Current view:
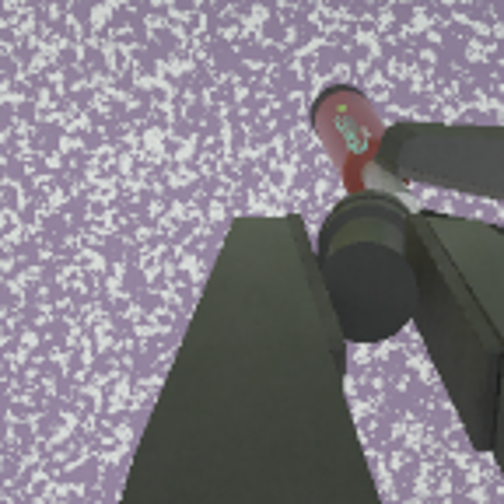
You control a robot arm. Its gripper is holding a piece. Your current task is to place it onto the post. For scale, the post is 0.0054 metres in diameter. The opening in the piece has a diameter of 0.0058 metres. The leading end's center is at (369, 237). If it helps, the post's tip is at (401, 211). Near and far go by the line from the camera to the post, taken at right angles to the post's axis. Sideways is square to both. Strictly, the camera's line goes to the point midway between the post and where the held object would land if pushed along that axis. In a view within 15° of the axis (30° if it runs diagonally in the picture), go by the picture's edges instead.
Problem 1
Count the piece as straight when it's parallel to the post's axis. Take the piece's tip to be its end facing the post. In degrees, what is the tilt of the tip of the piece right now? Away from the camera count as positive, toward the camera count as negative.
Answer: +14°

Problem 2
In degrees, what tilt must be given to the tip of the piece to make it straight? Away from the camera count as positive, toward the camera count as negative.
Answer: -14°

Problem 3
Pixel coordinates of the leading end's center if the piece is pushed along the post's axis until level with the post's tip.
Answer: (358, 215)

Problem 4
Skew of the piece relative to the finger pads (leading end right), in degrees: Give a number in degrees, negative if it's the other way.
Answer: 9

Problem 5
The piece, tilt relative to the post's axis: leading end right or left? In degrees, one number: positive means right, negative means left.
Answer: 1

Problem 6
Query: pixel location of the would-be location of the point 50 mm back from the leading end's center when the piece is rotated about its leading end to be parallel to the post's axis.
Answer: (432, 358)

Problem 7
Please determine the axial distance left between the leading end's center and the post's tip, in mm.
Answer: 11.9 mm

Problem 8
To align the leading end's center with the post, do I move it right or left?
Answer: Right

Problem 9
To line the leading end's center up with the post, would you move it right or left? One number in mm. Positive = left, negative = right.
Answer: -5.7

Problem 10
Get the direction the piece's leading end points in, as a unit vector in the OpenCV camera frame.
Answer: [0.16, -0.13, 0.98]
